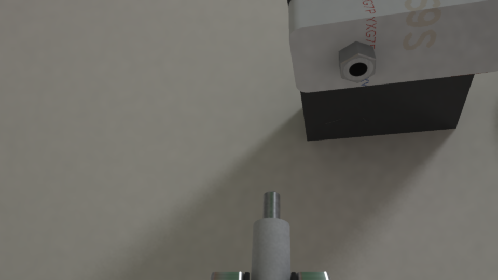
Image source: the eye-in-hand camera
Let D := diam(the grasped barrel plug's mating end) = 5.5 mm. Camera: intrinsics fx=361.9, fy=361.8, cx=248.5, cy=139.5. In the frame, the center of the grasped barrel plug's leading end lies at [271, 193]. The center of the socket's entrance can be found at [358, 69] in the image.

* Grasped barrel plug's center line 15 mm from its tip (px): [271, 238]
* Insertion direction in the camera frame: [0.06, -0.78, 0.62]
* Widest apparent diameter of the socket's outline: 19 px
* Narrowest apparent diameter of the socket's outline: 13 px
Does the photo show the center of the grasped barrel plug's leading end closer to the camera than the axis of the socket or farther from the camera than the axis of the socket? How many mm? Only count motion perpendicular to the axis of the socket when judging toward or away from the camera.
17 mm farther
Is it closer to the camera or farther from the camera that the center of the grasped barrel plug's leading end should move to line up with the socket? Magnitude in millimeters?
17 mm closer
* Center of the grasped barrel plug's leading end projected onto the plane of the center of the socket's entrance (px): [273, 111]
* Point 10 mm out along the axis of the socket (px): [362, 90]
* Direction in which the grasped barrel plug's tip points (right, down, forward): [0.05, -0.79, 0.61]
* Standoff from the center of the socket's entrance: 36 mm
